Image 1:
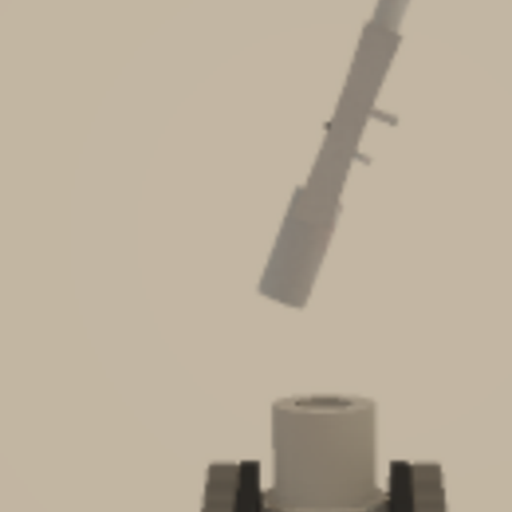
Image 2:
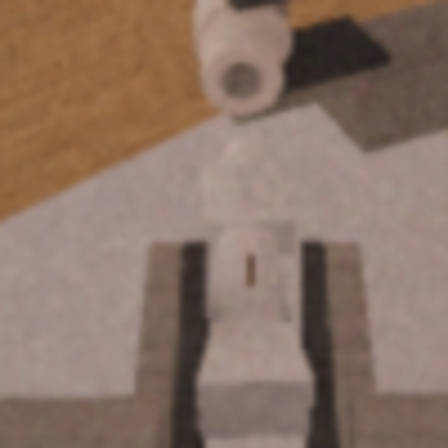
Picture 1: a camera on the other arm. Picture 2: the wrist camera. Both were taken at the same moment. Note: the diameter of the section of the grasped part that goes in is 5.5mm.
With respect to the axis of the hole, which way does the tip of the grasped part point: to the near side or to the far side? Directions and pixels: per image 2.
far side
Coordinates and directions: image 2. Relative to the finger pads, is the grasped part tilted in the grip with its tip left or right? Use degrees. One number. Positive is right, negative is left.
-1.1
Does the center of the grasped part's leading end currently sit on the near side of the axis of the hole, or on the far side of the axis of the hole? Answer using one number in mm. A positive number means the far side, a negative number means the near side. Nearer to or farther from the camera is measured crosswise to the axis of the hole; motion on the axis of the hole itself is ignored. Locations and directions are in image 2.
4.6
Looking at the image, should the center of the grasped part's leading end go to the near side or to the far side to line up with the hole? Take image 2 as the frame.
near side
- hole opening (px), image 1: (324, 403)
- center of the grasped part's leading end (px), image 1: (280, 299)
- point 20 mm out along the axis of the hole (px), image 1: (323, 216)
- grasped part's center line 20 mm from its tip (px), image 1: (347, 123)
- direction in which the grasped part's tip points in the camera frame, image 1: [-0.36, 0.93, 0.04]
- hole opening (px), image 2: (242, 81)
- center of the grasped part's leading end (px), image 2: (243, 158)
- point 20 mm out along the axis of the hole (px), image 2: (241, 172)
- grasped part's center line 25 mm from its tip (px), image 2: (246, 222)
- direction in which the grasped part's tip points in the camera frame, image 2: [-0.03, -0.17, 0.98]
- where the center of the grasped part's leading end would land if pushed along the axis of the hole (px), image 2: (243, 108)
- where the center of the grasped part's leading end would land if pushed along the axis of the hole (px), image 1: (280, 403)
